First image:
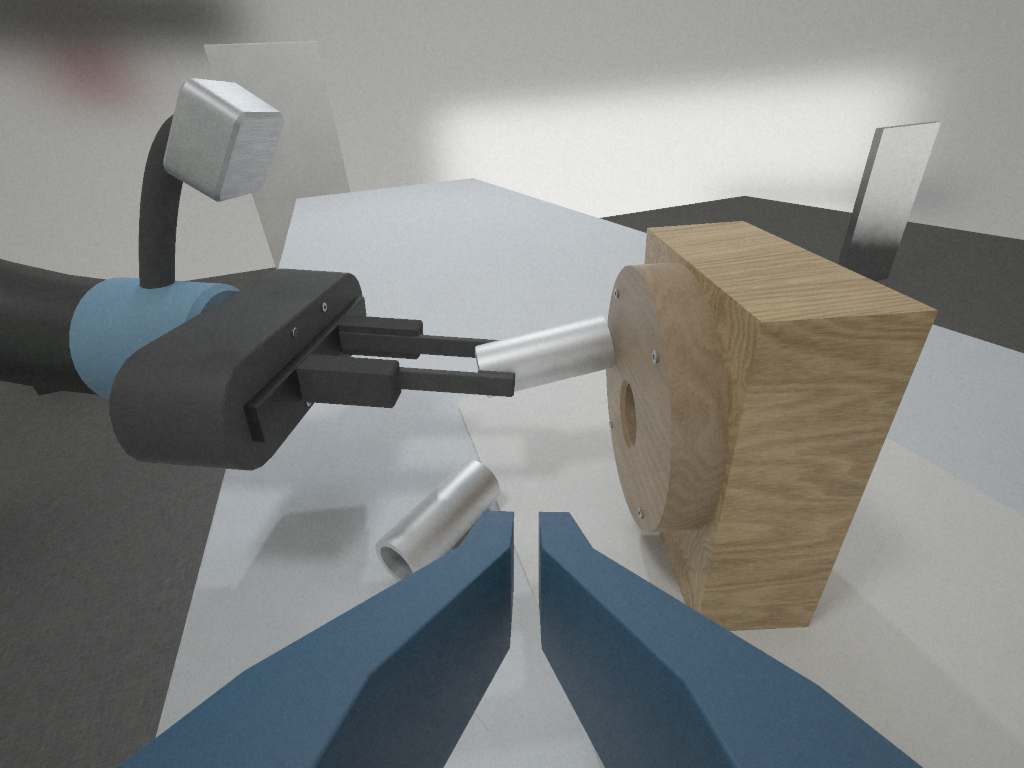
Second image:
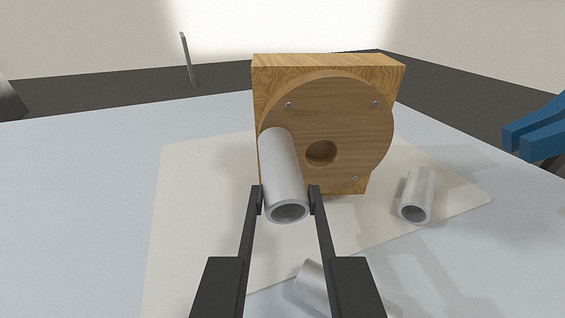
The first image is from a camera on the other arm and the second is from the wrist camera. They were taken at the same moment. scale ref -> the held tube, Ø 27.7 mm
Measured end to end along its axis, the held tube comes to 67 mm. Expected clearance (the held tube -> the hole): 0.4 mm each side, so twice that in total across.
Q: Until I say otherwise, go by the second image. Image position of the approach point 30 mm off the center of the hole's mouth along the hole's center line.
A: [329, 178]
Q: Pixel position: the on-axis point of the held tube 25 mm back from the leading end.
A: [279, 163]
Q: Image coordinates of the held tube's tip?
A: [274, 140]
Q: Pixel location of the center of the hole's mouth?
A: [321, 155]
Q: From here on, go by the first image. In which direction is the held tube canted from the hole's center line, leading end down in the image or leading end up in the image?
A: up
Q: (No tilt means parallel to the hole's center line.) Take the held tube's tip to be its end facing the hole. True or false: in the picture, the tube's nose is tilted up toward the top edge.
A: True
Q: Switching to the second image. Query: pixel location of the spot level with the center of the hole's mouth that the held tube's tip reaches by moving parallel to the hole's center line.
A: [274, 139]
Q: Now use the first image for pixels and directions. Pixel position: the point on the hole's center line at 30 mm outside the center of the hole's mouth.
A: [562, 418]
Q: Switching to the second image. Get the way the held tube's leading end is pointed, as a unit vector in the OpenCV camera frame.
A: [-0.14, -0.71, 0.69]
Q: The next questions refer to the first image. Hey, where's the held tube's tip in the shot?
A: [606, 341]
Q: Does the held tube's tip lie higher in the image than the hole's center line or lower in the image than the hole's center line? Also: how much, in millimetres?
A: 36 mm higher
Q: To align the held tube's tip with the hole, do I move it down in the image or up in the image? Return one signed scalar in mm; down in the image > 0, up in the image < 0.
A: +36
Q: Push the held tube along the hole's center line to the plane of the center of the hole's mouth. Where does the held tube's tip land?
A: [611, 341]
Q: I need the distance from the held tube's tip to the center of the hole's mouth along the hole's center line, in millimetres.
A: 3
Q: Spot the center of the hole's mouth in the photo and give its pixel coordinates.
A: [627, 414]
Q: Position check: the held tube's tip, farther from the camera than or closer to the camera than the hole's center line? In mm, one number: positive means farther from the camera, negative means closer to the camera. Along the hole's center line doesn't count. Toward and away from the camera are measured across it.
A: +26
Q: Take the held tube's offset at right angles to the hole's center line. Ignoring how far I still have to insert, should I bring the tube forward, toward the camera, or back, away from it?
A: I should bring it forward.
